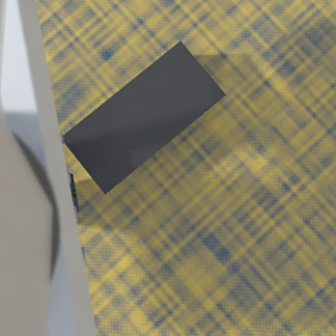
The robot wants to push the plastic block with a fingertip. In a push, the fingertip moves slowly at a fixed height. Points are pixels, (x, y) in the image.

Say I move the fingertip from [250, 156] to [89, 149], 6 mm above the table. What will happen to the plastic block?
It slides, and turns clockwise by about 30° (seen from above).
